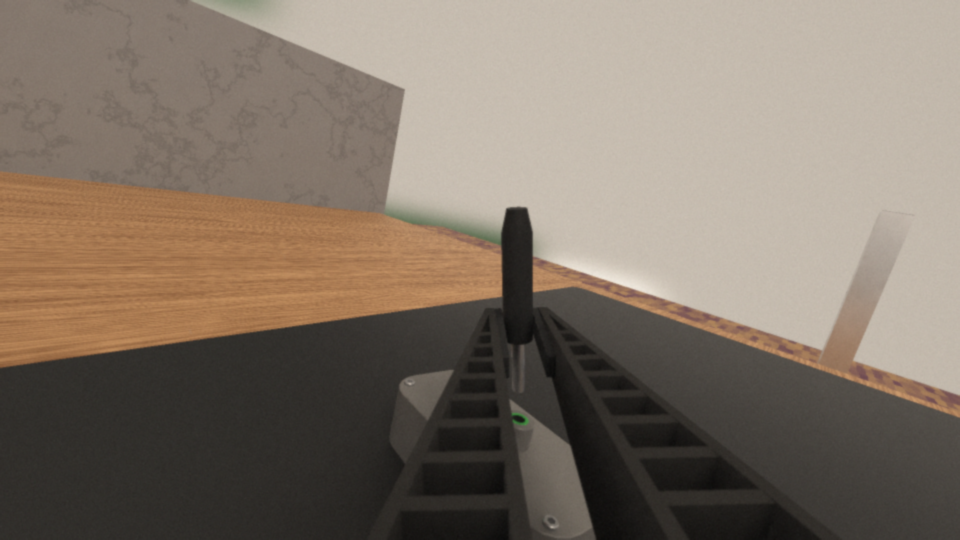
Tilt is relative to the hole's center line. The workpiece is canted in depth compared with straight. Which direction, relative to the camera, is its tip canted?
Away from the camera
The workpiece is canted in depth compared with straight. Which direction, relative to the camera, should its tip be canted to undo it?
Toward the camera
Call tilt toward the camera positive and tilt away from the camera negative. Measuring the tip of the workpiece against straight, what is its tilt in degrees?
-7.9°
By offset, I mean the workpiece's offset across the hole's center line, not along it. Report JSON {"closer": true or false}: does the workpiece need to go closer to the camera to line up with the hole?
{"closer": true}
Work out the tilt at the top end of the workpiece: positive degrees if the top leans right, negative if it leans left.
-12.9°
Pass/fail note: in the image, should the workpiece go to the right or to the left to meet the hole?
To the right
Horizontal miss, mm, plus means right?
-2.2 mm
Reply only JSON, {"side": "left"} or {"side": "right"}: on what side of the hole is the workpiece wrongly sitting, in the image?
{"side": "left"}
